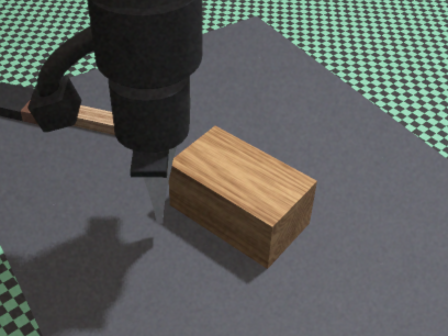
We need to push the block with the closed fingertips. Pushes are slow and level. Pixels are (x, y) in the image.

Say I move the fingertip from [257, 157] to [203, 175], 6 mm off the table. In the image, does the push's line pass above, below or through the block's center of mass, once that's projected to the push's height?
Above it

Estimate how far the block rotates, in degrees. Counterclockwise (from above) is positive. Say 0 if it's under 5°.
23
